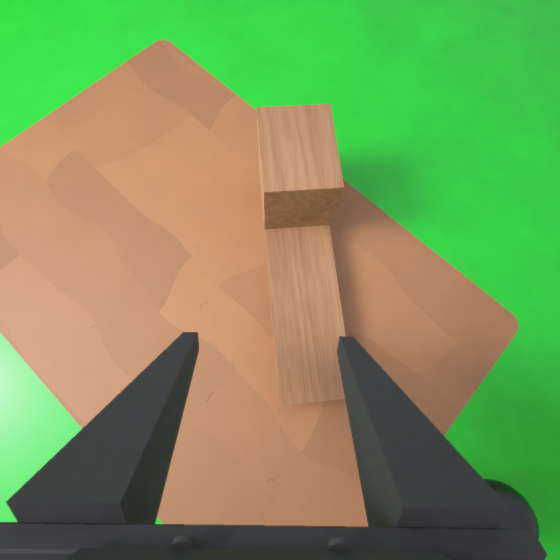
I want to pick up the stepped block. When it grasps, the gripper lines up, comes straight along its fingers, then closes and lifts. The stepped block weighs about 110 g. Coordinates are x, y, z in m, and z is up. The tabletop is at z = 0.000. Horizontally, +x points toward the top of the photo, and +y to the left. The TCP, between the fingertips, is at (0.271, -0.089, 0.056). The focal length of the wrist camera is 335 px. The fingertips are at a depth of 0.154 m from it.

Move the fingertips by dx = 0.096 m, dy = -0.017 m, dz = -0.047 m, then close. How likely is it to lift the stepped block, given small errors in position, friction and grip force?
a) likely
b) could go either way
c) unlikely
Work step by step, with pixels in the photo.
Open fingertips: (248, 205) and (342, 209)
Their height above the table: 0.009 m
Way in: clear.
The fingers overlap it by 0.030 m from their tips.
Width at the pads: 0.044 m
Once gripped, the pads press on it head-on.
Weight: about 110 g
Center of mass: (297, 213)
The pads can hold that.
Answer: a

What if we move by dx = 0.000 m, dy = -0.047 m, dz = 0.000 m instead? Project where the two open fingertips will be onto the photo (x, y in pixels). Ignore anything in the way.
(300, 340) and (437, 344)

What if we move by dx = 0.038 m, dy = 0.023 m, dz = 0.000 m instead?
(156, 262) and (288, 266)

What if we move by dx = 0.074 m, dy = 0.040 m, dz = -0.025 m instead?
(146, 218) and (255, 222)

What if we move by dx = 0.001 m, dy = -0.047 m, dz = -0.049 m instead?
(292, 349) and (398, 352)

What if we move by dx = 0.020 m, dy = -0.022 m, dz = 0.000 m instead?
(248, 297) and (382, 301)

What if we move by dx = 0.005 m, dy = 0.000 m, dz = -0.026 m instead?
(208, 337) and (327, 340)
